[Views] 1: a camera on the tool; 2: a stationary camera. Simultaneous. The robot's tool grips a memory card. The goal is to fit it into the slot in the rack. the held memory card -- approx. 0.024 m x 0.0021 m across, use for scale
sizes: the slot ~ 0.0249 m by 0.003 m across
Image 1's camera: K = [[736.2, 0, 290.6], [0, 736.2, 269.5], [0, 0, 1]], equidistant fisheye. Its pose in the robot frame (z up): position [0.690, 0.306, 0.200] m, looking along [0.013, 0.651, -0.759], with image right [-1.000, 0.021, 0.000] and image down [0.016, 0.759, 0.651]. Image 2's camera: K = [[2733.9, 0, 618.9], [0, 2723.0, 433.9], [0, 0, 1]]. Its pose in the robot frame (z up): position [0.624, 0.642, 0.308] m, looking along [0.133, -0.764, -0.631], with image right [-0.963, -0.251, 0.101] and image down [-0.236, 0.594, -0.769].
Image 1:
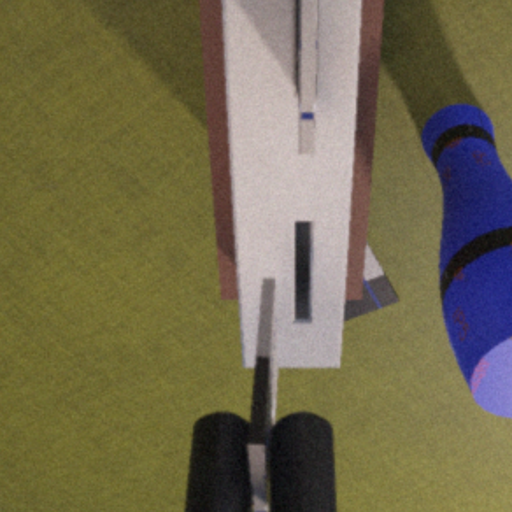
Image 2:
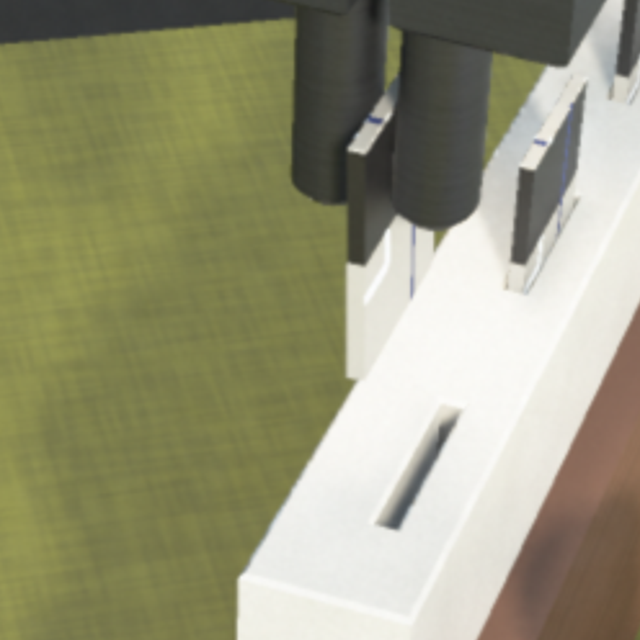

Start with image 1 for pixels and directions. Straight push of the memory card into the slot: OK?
Not yet. Shift the memory card 6 mm right and 3 mm away from the camera. Then slide it straight in.
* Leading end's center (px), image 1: (270,329)
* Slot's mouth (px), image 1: (302,274)
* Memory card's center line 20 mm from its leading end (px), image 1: (263,425)
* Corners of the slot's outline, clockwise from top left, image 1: (295,222), (311,222), (309,321), (294,321)
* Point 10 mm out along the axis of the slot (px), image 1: (303,311)
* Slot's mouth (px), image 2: (419,461)
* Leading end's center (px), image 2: (391,320)
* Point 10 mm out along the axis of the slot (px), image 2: (424,397)
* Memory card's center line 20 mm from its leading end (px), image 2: (392,181)
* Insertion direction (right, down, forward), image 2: [-0.10, 0.77, 0.63]
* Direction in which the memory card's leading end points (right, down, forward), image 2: [-0.06, 0.76, 0.65]
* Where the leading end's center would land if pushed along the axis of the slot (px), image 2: (384,435)
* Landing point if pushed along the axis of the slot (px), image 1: (272,262)
